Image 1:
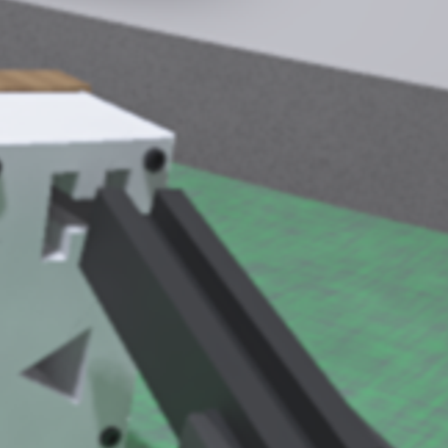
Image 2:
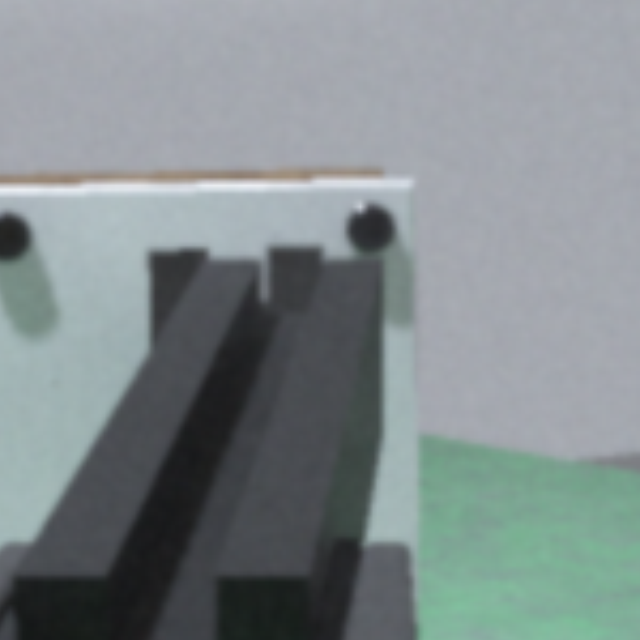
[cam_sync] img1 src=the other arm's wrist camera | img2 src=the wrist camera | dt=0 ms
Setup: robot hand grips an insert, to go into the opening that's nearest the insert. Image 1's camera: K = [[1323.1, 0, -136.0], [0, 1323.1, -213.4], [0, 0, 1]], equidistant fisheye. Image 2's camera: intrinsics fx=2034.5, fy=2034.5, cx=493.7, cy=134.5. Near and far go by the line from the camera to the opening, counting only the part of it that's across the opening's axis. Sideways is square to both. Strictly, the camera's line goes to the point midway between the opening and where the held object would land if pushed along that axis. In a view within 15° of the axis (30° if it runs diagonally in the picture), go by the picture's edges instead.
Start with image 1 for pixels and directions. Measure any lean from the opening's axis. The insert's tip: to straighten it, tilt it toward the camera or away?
Toward, by 4°.
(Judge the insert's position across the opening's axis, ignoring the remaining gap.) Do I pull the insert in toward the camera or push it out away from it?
Pull it in toward the camera, 5.5 mm.
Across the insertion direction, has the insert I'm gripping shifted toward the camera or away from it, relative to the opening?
It has shifted away from the camera.
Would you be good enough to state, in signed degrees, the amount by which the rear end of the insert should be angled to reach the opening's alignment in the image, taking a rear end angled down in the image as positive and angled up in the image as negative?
-15°
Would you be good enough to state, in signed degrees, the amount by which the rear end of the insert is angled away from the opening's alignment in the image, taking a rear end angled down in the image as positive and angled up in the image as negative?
+15°
